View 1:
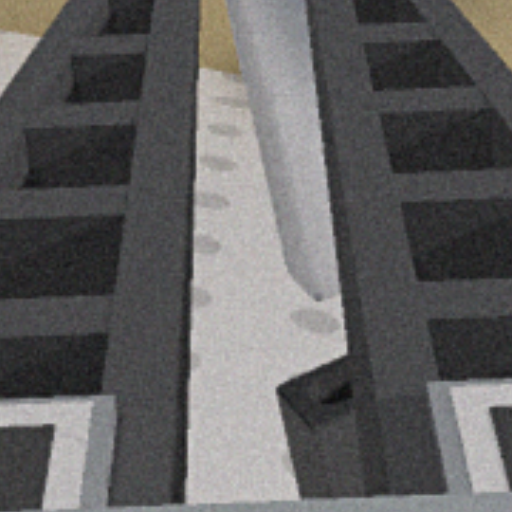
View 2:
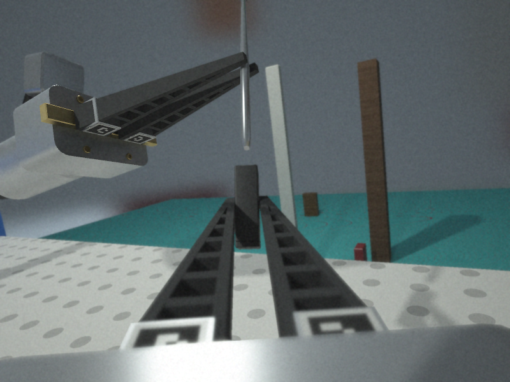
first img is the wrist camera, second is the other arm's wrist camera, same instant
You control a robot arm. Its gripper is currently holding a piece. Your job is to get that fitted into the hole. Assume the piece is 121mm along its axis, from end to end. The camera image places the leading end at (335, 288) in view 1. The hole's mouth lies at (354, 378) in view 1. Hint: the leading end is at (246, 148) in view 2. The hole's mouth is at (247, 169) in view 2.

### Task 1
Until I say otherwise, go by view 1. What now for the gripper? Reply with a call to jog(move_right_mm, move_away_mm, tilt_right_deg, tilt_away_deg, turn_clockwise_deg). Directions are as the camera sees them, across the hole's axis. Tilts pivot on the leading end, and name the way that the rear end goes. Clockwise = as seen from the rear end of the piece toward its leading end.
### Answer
jog(0.1, 0.1, 0, 0, 0)
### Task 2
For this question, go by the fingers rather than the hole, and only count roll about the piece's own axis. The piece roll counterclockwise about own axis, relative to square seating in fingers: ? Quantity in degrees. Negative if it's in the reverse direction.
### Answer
23
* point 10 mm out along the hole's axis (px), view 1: (338, 301)
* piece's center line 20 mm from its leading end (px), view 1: (299, 129)
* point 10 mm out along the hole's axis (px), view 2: (246, 151)
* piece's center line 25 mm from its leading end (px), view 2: (245, 103)
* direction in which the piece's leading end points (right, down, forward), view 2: [0.03, 0.97, -0.24]
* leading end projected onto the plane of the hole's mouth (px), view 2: (247, 169)
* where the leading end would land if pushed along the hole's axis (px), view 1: (354, 378)
